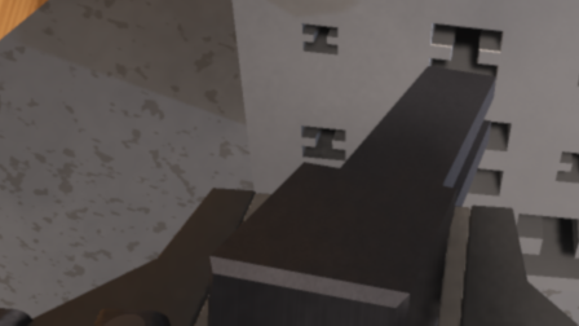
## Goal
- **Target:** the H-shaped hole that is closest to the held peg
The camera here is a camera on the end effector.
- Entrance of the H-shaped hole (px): (464, 55)
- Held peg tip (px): (458, 103)
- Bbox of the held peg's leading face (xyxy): [422, 65, 495, 141]
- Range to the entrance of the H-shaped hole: 14.8 cm
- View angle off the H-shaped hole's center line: 38°
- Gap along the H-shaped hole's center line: 15 mm
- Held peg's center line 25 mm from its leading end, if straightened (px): (445, 199)
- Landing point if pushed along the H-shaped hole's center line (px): (464, 60)

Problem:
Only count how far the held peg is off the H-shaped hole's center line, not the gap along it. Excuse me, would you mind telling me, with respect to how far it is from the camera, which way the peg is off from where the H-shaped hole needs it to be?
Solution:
Too far from the camera

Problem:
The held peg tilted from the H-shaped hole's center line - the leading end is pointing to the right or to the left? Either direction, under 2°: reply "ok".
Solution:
Right

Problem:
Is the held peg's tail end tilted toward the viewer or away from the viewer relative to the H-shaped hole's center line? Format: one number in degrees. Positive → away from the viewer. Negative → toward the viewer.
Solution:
-19

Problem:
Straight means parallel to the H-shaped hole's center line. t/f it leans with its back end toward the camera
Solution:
true
